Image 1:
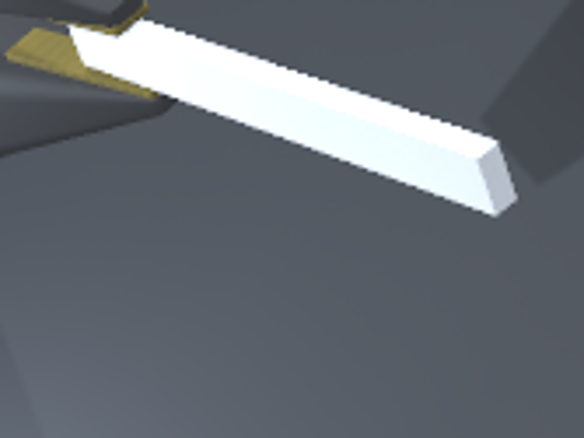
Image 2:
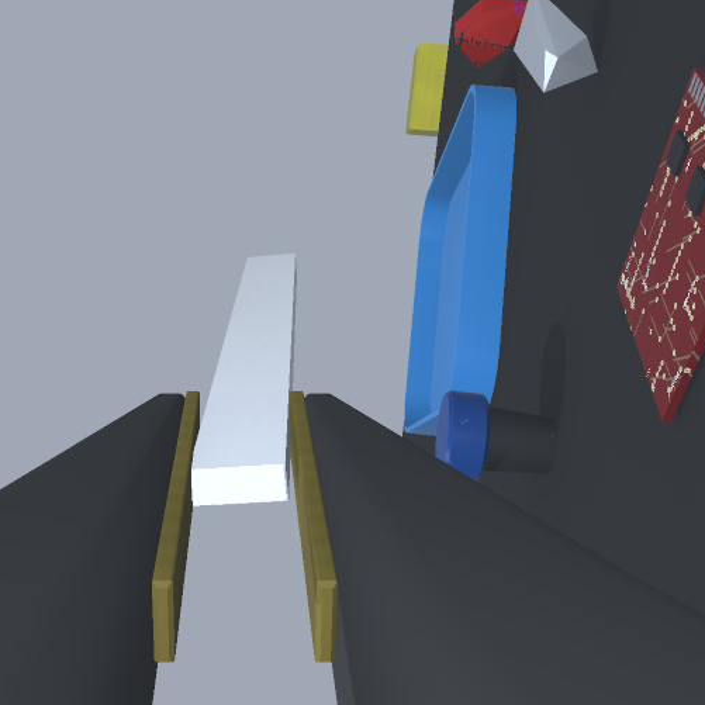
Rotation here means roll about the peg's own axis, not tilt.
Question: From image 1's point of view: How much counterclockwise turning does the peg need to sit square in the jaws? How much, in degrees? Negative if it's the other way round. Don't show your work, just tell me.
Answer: 6

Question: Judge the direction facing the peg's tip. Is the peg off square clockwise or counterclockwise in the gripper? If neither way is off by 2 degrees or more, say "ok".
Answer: clockwise
